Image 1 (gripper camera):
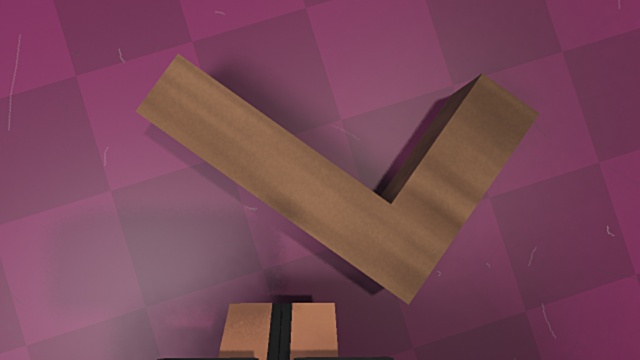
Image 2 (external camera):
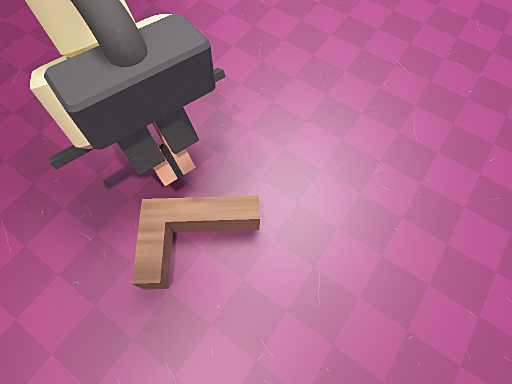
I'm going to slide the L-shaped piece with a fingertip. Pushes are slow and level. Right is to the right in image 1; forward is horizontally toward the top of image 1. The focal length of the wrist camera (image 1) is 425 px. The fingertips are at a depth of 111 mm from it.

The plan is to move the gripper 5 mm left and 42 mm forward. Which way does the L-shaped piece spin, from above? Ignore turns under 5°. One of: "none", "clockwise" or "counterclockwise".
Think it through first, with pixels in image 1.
The push goes from (282, 315) to (264, 154).
In image 1, it goes mostly up.
The center of mass is at (346, 174).
The push's line passes left of the center of mass.
Pushing up, left of the center of mass, turns it clockwise.
Answer: clockwise
